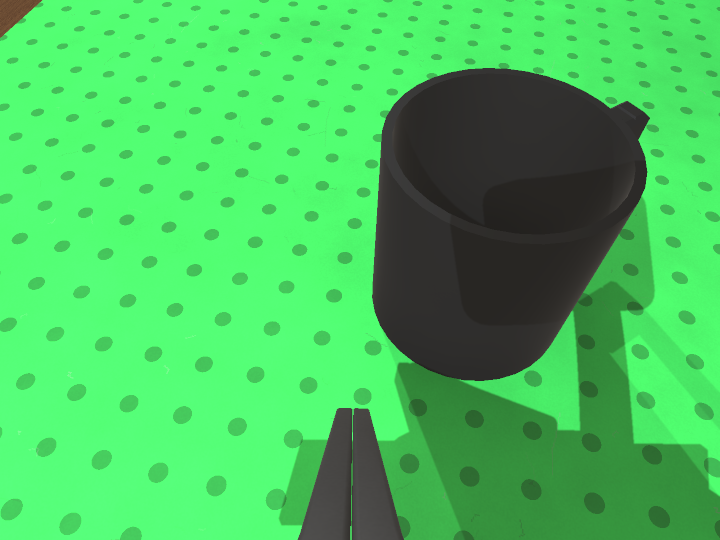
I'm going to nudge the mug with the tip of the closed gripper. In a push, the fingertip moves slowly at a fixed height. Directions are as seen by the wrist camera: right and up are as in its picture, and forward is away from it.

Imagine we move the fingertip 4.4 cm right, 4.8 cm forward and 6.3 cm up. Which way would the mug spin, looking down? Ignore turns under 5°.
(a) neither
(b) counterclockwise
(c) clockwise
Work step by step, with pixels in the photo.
The push goes from (352, 416) to (476, 208).
In the photo, it goes mostly up.
The center of mass is at (492, 237). Projected to the push's height, it's at (504, 199).
The push's line passes left of the center of mass.
Pushing up, left of the center of mass, turns it clockwise.
Answer: c
